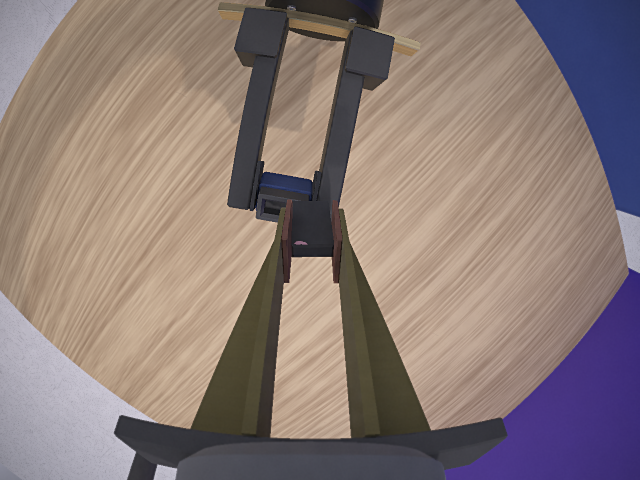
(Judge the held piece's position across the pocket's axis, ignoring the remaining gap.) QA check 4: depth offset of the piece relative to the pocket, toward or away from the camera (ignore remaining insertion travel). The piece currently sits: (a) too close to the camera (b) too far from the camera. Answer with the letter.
a

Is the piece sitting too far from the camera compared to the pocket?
No

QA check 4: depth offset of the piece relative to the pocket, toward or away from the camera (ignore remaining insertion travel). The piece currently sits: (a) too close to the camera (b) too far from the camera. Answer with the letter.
a

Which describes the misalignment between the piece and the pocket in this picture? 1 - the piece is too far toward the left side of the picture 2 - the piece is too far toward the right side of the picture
2

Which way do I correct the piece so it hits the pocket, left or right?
left

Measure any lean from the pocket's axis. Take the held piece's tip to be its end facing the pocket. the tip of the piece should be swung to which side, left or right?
right

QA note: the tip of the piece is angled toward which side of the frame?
Left

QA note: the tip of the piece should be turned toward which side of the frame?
Right

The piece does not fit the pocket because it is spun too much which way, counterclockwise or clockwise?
counterclockwise

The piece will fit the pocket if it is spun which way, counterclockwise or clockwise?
clockwise

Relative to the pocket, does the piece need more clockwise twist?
Yes.
